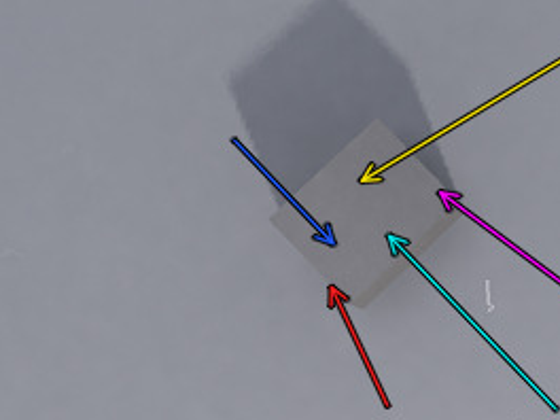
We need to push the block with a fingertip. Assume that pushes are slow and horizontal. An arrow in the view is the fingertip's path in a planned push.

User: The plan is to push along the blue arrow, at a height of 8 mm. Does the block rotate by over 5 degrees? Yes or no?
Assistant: Yes
